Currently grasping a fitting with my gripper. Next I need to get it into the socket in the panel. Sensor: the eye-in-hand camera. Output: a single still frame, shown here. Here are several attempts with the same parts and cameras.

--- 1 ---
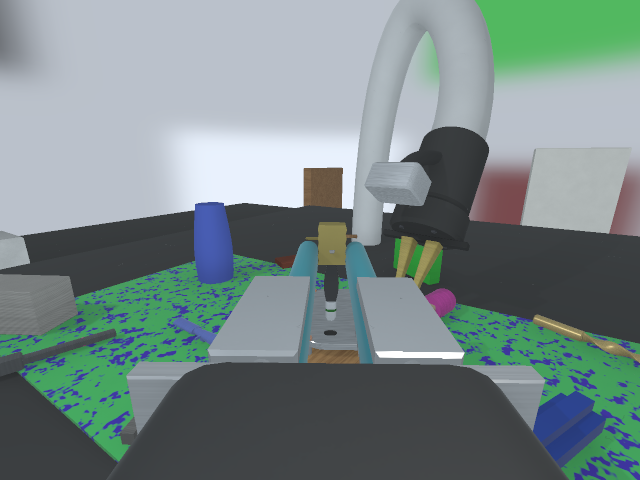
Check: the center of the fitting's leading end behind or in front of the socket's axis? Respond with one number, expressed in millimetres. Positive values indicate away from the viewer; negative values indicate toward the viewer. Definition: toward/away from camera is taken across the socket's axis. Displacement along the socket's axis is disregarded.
0
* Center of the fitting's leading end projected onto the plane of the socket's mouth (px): (330,332)
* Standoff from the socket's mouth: 10 mm

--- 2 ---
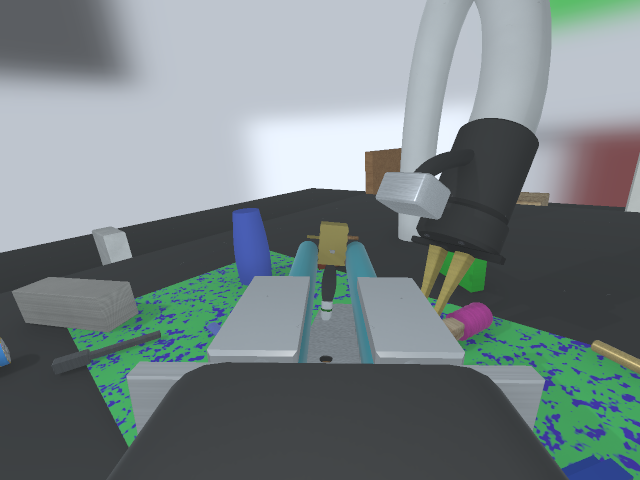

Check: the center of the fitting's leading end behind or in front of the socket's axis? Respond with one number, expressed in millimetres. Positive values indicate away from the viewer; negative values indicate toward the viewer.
+8
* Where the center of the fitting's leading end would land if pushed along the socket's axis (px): (328,350)
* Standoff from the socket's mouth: 25 mm

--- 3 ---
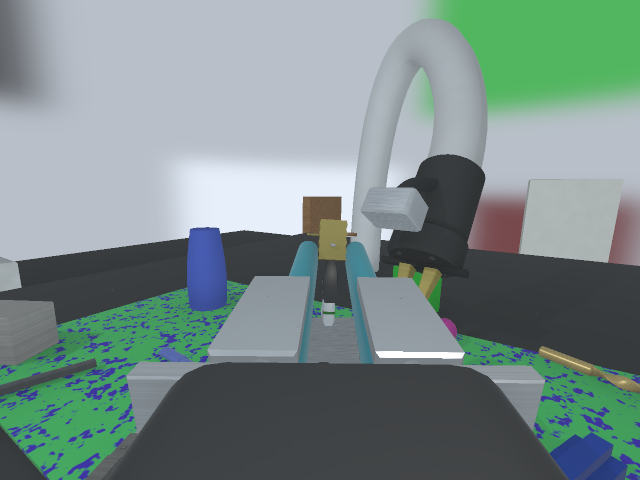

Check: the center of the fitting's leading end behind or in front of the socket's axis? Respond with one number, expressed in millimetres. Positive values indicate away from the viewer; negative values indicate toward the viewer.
0
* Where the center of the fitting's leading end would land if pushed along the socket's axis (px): (327,364)
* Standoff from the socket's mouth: 26 mm
